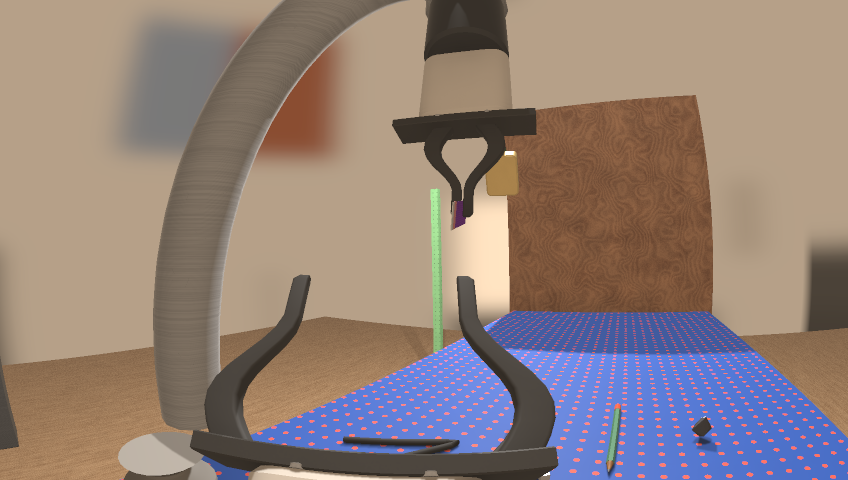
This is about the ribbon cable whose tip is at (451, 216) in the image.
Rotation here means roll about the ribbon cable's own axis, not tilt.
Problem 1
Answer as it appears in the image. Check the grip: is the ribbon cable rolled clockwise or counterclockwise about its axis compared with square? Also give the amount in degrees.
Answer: clockwise, 7 degrees
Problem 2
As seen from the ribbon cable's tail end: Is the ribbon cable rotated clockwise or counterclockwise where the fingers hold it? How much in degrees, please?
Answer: counterclockwise, 7 degrees
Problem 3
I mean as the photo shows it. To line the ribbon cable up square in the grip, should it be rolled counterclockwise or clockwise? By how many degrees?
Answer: counterclockwise, 7 degrees
